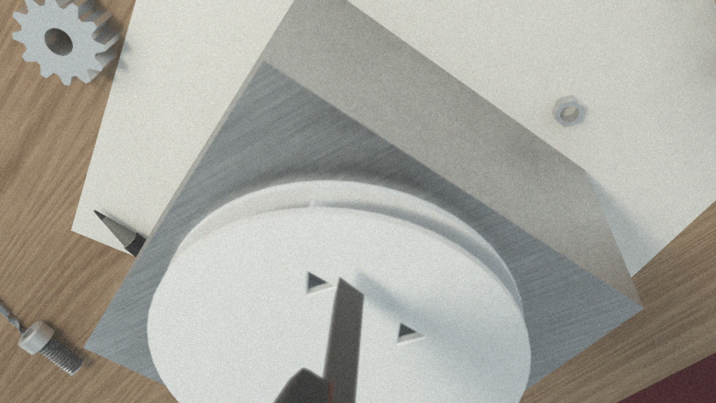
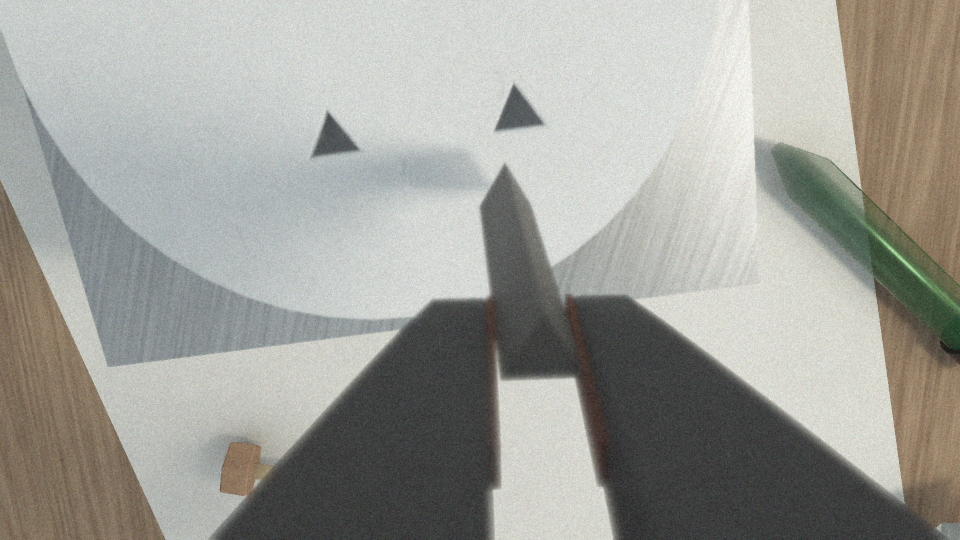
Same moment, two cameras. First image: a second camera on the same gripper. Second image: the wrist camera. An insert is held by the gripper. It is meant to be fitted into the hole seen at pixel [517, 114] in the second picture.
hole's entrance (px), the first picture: (316, 285)
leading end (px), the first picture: (345, 291)
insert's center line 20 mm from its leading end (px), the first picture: (338, 348)
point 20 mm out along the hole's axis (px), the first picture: (304, 342)
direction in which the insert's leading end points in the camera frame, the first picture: [0.06, -0.50, 0.86]
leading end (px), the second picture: (505, 191)
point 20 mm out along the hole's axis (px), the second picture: (522, 131)
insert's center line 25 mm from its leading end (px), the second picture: (518, 248)
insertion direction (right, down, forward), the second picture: [0.01, -0.30, 0.95]
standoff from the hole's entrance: 8.5 mm
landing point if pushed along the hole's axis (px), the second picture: (504, 180)
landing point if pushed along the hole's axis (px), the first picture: (348, 268)
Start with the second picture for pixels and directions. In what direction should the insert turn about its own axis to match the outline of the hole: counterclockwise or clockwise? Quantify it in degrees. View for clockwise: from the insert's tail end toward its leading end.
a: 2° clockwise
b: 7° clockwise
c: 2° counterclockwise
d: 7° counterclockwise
d
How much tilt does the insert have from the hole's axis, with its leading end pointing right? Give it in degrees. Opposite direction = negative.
-3
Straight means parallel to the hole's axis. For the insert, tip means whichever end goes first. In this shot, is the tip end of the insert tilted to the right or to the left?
It's tilted to the left.
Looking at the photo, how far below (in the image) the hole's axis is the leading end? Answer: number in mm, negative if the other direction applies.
+10.8
